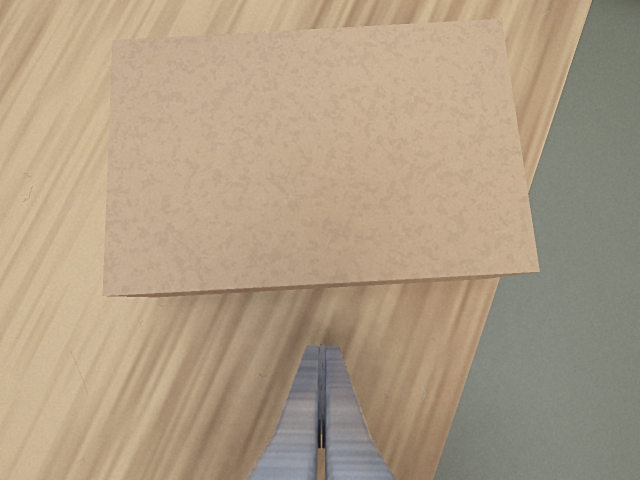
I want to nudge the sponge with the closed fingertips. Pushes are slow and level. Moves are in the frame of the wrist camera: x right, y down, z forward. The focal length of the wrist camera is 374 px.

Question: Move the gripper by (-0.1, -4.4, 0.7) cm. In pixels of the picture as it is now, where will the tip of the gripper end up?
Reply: (318, 203)

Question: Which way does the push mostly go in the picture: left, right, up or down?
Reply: up

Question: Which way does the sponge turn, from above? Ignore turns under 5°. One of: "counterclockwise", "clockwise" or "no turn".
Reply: no turn
